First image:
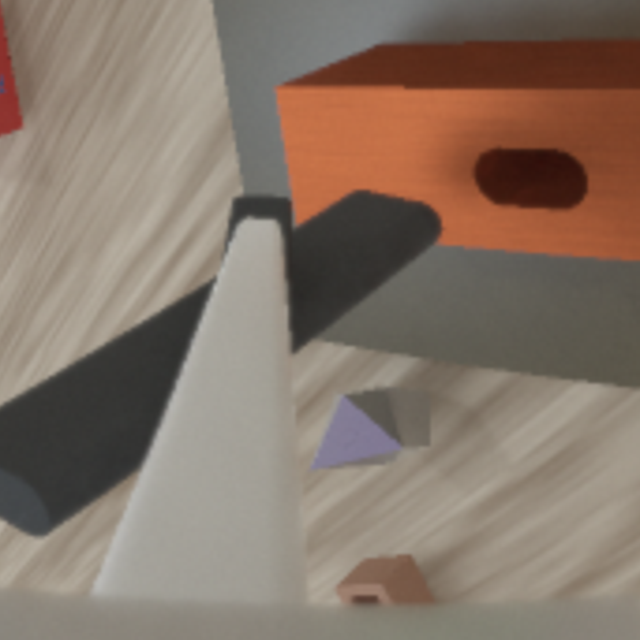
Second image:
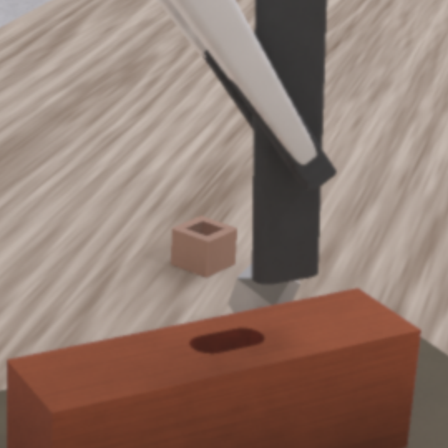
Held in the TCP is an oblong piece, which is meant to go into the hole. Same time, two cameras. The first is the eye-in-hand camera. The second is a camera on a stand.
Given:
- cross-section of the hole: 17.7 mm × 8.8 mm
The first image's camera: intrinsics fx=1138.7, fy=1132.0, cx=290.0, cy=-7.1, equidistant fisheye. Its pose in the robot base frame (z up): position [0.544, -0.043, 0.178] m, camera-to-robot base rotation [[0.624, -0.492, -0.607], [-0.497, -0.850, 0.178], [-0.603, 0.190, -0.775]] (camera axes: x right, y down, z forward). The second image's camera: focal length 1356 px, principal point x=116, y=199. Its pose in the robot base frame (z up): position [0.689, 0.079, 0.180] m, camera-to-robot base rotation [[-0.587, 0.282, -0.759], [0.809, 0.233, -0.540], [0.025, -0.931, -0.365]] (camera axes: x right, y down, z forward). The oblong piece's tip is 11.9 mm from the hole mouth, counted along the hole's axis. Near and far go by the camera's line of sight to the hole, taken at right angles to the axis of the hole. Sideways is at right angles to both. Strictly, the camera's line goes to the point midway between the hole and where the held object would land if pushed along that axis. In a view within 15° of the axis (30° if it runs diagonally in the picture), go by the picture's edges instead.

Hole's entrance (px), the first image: x=529, y=178
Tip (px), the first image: x=392, y=217
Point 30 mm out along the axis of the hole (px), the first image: x=417, y=260
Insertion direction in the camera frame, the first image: [0.60, -0.19, 0.77]
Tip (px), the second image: x=285, y=275
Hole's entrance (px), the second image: x=227, y=340
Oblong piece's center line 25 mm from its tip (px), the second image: x=287, y=170
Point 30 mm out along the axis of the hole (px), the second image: x=235, y=213
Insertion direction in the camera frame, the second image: [-0.02, 0.93, 0.36]
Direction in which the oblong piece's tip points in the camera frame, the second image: [0.03, 0.92, 0.39]
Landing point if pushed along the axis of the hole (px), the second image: x=281, y=323
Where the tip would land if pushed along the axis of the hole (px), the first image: x=435, y=189
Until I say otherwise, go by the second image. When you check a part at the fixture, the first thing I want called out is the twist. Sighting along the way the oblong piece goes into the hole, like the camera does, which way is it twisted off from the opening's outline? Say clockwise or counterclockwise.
clockwise
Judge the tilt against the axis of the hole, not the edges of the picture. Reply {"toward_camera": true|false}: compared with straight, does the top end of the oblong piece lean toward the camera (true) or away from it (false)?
{"toward_camera": true}
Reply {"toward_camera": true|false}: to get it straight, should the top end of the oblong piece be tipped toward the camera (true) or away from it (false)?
{"toward_camera": false}
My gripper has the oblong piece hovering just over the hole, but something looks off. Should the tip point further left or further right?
Further left.
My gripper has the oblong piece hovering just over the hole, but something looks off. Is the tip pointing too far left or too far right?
Too far right.
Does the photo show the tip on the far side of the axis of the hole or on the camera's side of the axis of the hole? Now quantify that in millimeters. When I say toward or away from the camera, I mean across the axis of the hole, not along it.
Far side, 10.6 mm
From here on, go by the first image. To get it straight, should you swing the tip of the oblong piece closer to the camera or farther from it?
closer
